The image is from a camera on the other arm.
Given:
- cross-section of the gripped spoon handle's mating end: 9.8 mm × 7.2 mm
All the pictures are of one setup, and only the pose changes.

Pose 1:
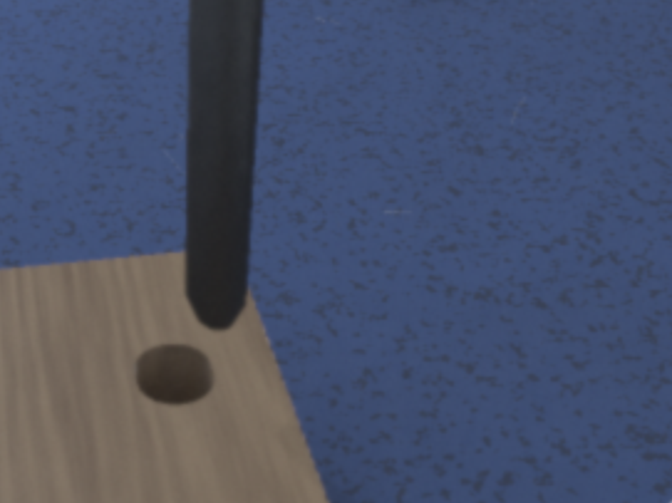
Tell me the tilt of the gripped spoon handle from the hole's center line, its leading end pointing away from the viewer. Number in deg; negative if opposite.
-2.6

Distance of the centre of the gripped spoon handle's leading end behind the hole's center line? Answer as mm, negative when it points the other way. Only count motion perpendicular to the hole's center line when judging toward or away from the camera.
1.0

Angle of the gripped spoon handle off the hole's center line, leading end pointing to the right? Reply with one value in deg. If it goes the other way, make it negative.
-0.2

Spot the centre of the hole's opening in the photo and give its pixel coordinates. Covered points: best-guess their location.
[174, 373]

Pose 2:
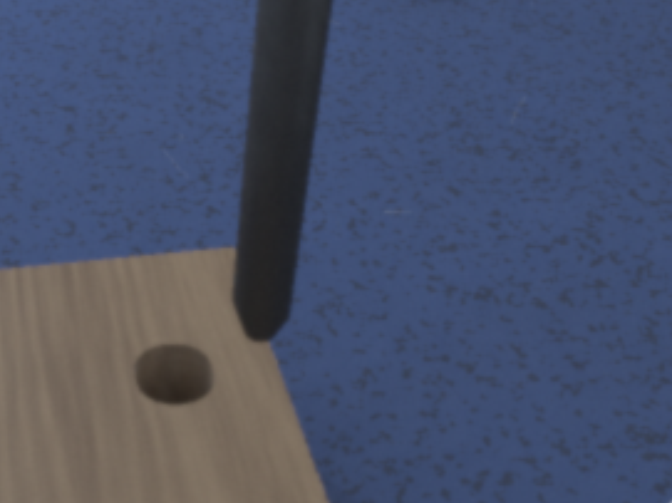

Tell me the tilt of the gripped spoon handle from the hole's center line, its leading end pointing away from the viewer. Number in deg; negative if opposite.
1.1

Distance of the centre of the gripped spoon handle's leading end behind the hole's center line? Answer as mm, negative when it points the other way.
-5.6

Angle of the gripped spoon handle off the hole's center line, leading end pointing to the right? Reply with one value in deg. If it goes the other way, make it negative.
-1.9

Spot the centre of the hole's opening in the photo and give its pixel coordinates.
[174, 373]

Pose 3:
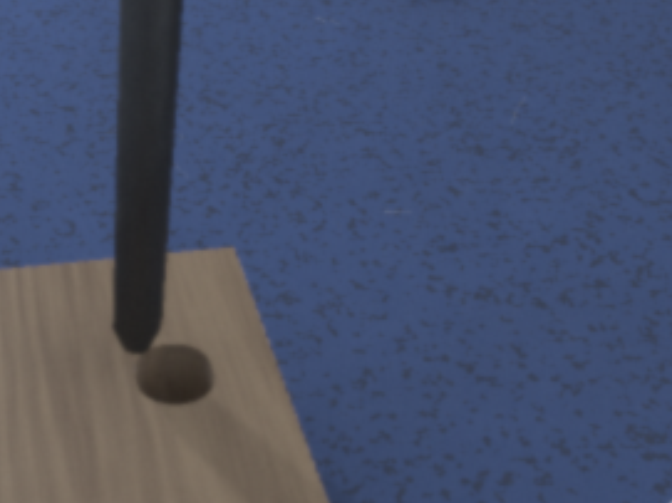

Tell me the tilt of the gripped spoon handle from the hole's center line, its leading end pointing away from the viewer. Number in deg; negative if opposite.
1.0

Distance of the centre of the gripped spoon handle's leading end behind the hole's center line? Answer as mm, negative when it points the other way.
2.4

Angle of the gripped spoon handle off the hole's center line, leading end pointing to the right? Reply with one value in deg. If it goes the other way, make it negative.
-3.4

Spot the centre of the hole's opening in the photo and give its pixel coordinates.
[174, 373]

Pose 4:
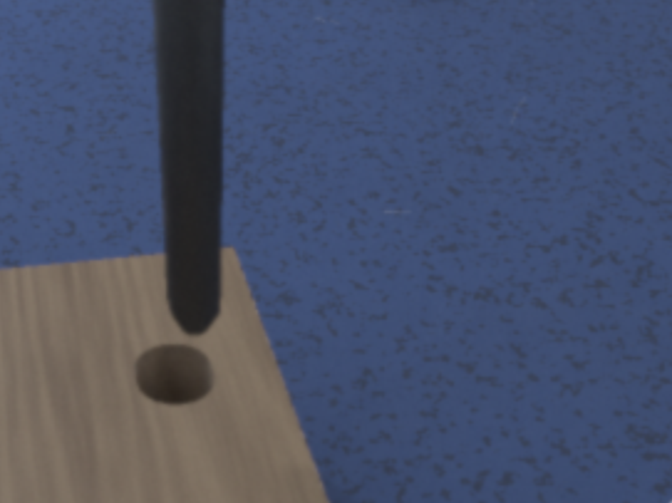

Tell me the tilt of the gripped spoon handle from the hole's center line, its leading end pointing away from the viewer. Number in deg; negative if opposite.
10.2

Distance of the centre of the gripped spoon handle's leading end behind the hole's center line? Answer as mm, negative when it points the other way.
-2.3

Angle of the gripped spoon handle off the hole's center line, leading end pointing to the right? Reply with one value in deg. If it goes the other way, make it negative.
1.4

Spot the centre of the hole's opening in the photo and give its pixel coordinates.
[174, 373]

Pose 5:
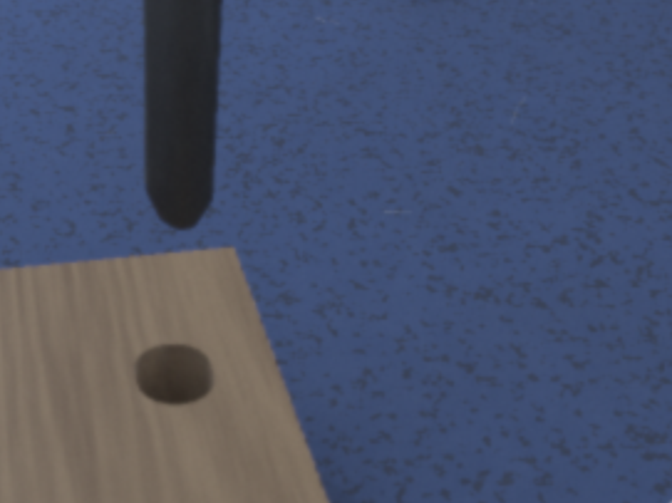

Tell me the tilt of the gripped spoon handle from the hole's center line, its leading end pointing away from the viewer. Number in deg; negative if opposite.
1.9

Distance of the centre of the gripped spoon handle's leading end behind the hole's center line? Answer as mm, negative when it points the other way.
-2.3

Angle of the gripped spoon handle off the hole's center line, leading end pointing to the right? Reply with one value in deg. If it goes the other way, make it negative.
-0.9

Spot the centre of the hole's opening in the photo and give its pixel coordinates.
[174, 373]

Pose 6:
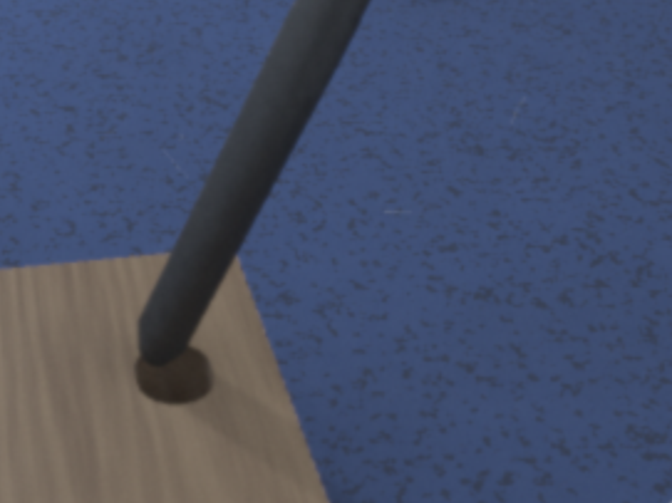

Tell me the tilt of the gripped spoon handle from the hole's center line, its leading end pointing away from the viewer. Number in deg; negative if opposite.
-1.6

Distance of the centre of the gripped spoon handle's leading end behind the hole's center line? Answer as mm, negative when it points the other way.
3.4

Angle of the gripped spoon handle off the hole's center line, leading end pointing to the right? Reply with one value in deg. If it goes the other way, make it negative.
-23.2

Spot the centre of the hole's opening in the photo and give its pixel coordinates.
[174, 373]

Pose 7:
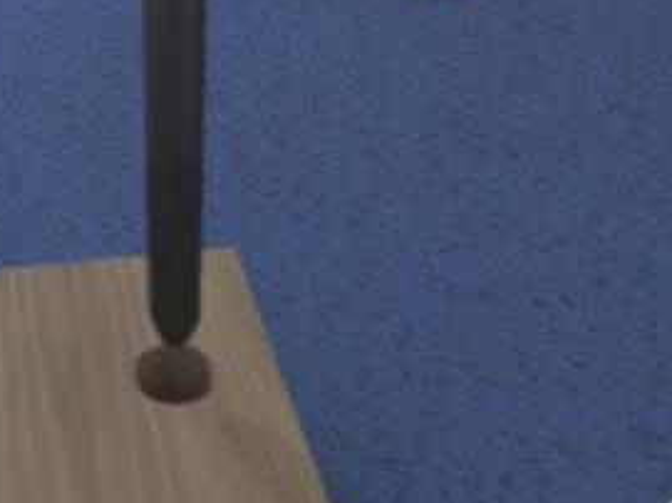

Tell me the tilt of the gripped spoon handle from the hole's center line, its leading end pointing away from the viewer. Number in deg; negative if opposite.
0.0

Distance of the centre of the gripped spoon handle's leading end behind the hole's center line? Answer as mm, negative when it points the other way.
0.0

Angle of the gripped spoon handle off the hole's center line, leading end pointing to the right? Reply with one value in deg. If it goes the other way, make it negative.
0.0

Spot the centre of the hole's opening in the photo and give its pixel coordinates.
[174, 373]

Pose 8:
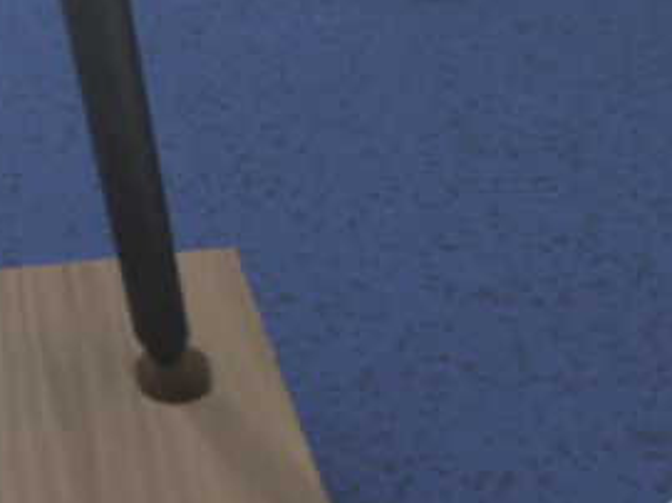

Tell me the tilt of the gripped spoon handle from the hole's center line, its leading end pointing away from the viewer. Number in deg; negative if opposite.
-2.7

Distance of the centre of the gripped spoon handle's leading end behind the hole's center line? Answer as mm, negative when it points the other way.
0.6

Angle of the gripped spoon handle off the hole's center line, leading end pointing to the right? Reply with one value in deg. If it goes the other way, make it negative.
8.9

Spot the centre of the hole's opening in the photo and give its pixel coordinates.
[174, 373]
